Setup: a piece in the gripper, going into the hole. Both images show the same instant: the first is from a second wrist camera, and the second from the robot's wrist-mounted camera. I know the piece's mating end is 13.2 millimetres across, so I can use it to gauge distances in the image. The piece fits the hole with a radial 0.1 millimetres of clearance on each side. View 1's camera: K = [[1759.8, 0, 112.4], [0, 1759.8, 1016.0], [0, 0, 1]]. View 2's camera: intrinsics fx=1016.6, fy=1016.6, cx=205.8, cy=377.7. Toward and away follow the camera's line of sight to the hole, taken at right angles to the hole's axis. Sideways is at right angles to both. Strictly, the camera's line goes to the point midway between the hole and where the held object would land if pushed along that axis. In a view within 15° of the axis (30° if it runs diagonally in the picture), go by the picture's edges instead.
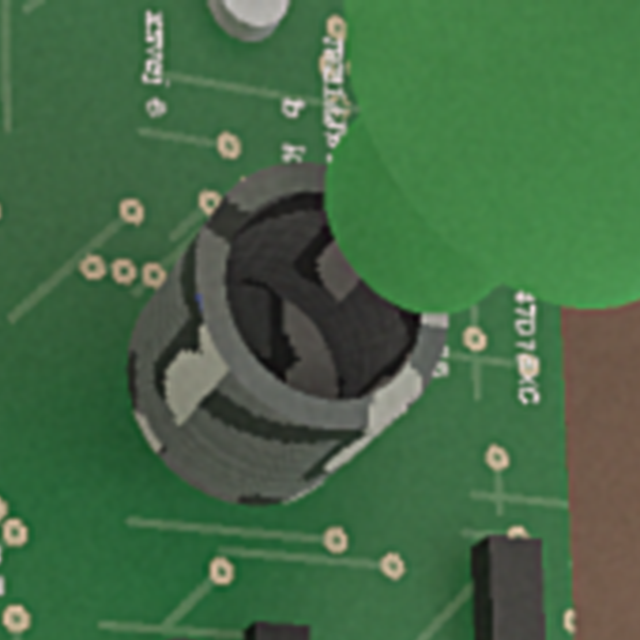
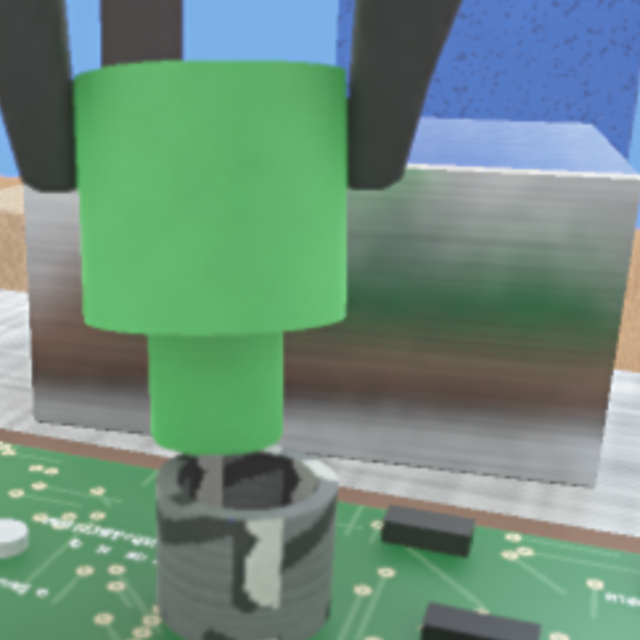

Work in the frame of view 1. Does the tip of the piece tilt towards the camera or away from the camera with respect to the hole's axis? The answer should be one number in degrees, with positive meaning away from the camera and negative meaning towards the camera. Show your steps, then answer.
If it were straight, the piece would be seen about 39° from end-on
It's seen about 48° from end-on
Its back end leans 48 - 39 = 9° away from the camera, so its tip points towards the camera
Answer: -9
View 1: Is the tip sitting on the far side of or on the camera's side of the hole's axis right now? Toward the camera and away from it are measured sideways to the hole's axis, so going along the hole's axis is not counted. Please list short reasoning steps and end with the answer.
View 1: tip at (410, 220), hole at (324, 295)
View 2: tip at (217, 438), hole at (247, 478)
Let g be the gap along the axis, d the offset away from view 1's camera, and s the offset to the right in view 1
s ≈ 0.8 mm
In view 1 it looks 6.7 mm out along the axis: 0.59 g + 0.81 d = 6.7
In view 2 it looks 3.9 mm out along the axis: 0.91 g + 0.36 d + 0.21 s = 3.9
Solving: g = 1.2 mm, d = 7.4 mm
Answer: Far side
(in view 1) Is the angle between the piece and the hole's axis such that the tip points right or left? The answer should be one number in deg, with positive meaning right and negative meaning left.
-2
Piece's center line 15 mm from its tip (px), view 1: (565, 67)
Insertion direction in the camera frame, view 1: [-0.31, 0.08, 0.95]
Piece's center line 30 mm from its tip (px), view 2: (211, 131)
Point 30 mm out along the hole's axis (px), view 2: (256, 155)
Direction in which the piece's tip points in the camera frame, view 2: [0.02, 0.98, 0.19]
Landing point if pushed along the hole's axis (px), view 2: (217, 448)
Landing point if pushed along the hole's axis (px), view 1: (402, 229)
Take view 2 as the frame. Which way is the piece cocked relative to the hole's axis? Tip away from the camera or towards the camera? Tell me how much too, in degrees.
Towards, 8 degrees
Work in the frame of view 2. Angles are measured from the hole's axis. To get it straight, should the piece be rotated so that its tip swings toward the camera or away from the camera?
Away from the camera
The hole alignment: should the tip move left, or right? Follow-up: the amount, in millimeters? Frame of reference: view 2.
Right, 3.0 mm
